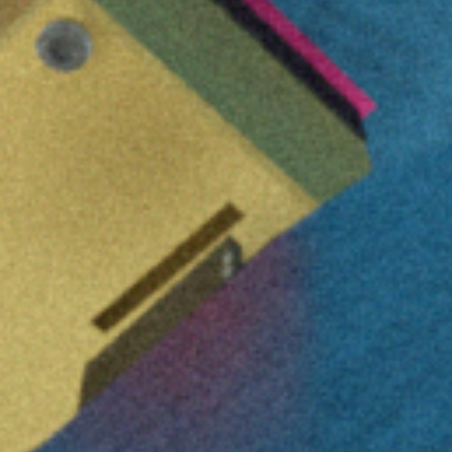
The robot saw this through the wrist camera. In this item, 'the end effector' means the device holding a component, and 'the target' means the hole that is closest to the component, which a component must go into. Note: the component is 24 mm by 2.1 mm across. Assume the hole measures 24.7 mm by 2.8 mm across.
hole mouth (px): [165, 270]
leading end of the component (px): [161, 307]
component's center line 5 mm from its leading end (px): [159, 329]
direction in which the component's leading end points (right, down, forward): [0.00, -0.26, 0.97]
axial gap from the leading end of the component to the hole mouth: 9.8 mm
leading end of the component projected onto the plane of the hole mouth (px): [163, 261]
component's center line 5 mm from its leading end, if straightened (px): [159, 332]
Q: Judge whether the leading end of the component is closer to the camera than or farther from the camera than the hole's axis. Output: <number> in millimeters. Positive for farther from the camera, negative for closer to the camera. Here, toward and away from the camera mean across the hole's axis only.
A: -1.4
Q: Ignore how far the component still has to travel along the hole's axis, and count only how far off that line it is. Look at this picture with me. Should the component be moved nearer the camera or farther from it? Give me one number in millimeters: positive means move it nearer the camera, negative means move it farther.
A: -1.4 mm
